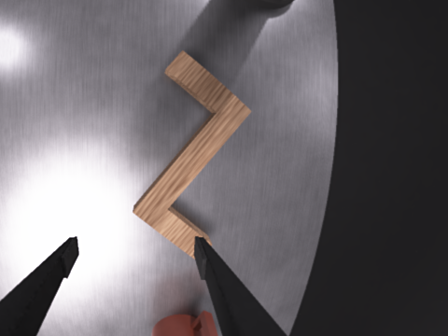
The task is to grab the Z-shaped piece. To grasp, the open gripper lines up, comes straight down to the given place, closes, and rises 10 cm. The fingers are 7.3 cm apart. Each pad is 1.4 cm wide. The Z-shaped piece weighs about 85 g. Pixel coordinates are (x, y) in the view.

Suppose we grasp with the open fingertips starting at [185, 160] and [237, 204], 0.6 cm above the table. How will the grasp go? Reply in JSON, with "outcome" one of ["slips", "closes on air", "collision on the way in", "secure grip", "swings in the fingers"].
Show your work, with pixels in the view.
Way in: a finger hits the Z-shaped piece at [190, 156].
Answer: {"outcome": "collision on the way in"}
